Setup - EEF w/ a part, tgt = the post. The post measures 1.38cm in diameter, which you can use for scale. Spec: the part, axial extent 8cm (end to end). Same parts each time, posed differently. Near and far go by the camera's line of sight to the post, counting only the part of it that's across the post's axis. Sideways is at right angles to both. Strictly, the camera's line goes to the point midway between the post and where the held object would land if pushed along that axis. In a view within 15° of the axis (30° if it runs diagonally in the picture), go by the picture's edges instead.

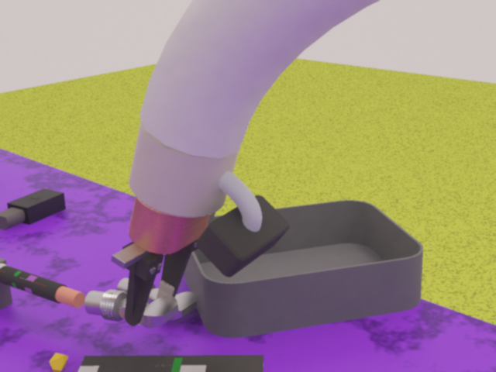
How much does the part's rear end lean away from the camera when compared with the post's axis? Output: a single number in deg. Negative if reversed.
+5

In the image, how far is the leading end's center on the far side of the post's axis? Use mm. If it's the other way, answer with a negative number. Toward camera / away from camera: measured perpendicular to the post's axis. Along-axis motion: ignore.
+1.4

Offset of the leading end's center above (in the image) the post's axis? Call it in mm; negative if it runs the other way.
+1.7

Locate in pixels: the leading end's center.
(91, 302)

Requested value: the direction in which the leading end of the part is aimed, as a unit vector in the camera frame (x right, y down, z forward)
[-0.90, -0.04, 0.44]

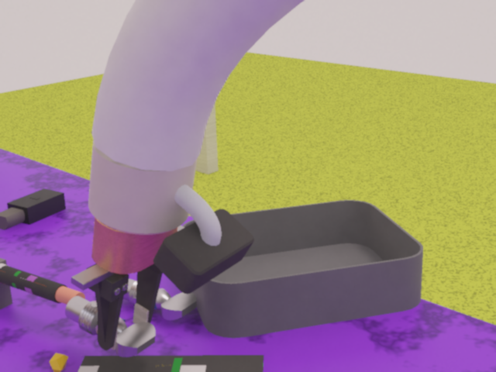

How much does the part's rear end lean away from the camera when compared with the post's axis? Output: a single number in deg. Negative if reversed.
+5

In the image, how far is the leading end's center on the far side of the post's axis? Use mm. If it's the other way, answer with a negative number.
-13.4

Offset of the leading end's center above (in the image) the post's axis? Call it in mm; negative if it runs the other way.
-6.8

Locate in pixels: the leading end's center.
(73, 307)

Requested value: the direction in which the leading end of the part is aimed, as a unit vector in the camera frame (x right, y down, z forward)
[-0.82, -0.29, 0.49]

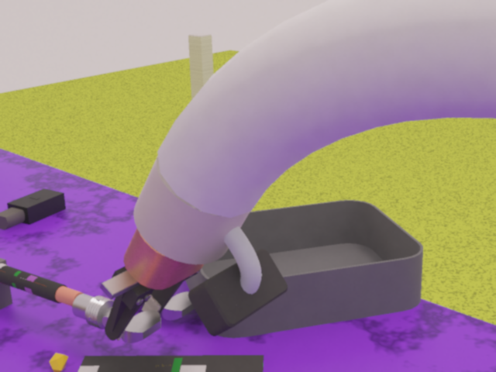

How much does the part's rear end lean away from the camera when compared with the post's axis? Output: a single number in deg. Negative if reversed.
0

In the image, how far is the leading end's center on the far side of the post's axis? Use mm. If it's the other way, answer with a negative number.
-4.4

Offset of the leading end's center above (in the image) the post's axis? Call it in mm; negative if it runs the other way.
-3.5

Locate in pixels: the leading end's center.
(80, 305)

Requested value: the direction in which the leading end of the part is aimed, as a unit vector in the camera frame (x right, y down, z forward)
[-0.82, -0.16, 0.54]

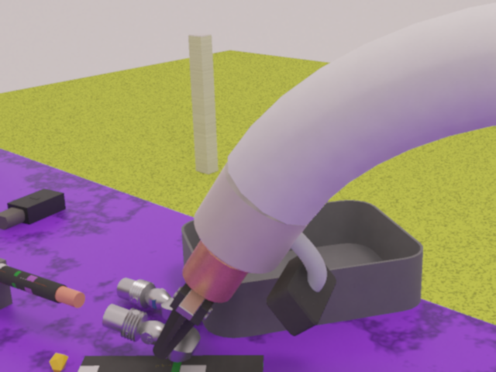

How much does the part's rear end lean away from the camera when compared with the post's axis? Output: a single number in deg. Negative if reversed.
+22

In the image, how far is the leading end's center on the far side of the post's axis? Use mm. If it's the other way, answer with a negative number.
+2.6

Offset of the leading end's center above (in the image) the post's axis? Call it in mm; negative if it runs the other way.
-3.8

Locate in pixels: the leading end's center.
(107, 315)

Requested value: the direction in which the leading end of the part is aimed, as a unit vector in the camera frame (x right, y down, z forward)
[-0.93, -0.30, 0.20]

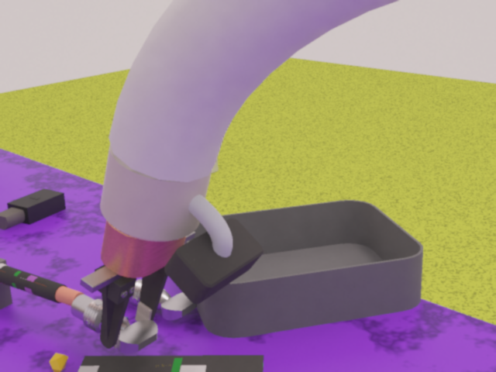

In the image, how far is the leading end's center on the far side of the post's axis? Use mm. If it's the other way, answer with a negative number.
-4.1

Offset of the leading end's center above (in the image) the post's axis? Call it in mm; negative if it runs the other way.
-3.9

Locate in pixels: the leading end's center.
(79, 305)

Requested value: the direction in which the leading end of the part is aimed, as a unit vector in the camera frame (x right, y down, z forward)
[-0.79, -0.28, 0.54]

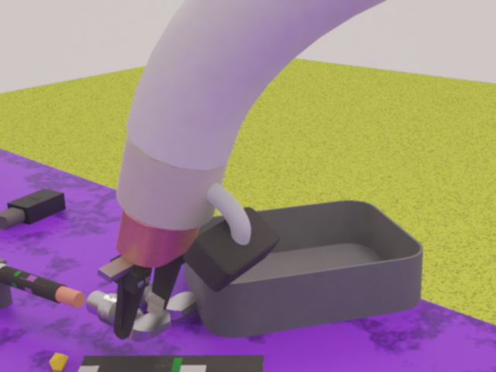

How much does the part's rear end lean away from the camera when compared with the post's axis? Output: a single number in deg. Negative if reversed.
-4

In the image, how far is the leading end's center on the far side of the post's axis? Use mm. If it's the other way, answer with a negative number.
+4.2

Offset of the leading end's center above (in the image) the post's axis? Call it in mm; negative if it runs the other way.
+3.0

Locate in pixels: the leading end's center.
(94, 301)

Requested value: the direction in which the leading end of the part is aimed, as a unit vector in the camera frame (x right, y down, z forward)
[-0.77, -0.18, 0.61]

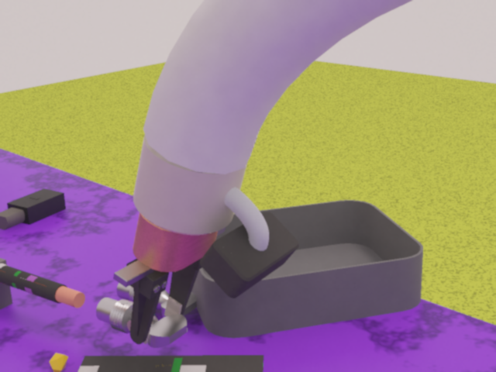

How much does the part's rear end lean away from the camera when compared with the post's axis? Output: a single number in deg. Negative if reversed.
0

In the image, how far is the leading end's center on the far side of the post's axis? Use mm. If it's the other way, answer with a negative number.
0.0

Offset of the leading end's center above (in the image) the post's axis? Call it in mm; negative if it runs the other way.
0.0

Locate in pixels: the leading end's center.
(104, 308)

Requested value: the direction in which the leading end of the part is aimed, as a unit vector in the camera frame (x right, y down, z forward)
[-0.82, -0.16, 0.54]

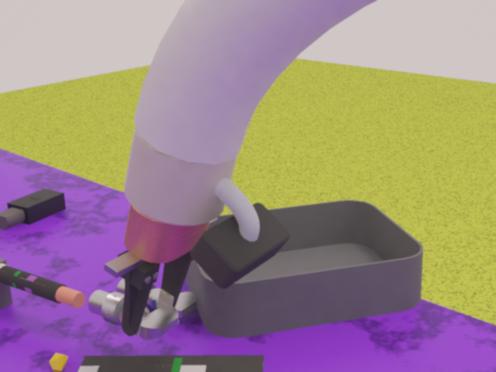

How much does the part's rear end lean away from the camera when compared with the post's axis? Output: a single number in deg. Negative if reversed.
0

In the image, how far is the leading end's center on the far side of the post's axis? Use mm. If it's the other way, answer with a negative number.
-5.3

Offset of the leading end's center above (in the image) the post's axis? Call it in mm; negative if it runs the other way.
+3.7

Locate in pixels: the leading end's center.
(96, 301)

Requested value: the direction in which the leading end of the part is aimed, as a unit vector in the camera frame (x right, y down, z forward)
[-0.82, -0.16, 0.54]
